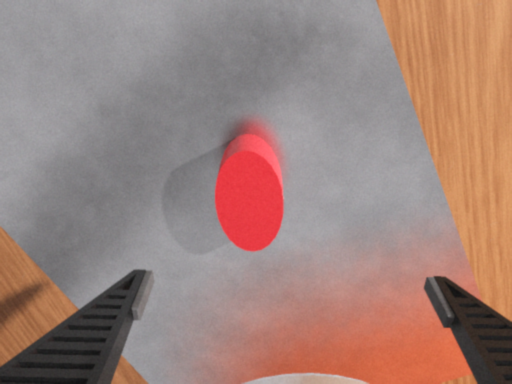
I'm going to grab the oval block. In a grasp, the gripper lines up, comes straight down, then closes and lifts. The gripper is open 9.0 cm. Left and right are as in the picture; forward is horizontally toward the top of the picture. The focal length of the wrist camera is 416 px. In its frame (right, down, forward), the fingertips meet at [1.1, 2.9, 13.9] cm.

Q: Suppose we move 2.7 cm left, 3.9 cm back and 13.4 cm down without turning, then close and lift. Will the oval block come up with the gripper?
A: Yes
